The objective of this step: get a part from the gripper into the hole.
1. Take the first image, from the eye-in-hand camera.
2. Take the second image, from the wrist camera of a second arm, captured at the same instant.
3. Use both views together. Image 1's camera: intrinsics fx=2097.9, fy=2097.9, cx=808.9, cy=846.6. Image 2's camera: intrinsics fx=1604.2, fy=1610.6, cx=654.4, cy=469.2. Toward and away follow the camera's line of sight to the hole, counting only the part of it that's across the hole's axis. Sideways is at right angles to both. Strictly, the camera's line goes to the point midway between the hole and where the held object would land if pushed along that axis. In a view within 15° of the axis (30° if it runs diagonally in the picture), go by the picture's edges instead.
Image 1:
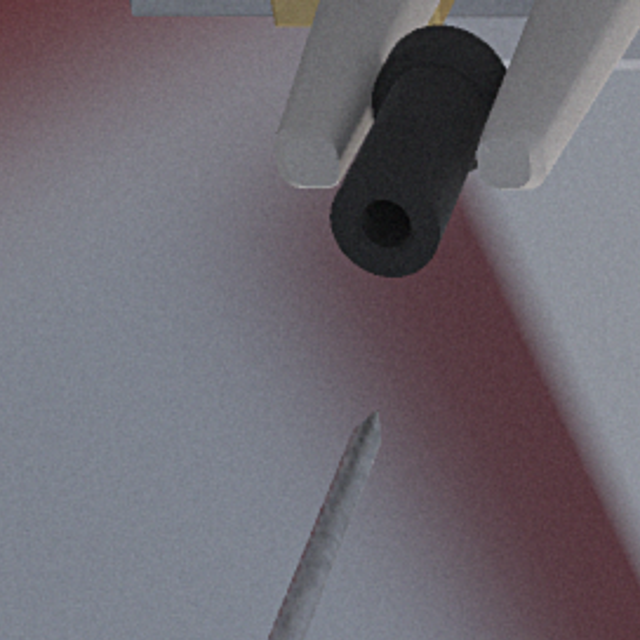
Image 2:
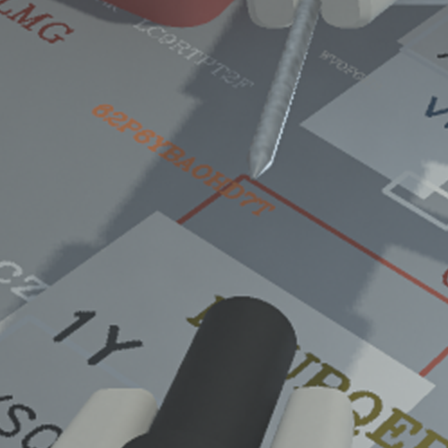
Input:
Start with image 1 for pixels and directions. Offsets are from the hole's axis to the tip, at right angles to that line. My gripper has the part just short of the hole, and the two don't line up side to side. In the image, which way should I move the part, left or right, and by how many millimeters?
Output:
Left, 5.0 mm
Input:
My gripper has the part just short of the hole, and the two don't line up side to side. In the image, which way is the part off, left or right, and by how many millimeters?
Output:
Right, 5.0 mm
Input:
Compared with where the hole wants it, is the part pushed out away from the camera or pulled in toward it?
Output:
Pushed out
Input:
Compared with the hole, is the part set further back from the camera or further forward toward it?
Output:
Further back
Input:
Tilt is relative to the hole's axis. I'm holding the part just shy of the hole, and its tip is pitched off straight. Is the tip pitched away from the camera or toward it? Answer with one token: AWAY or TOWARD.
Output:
TOWARD
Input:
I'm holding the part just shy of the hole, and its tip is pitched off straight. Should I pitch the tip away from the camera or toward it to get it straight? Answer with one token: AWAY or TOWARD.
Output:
AWAY
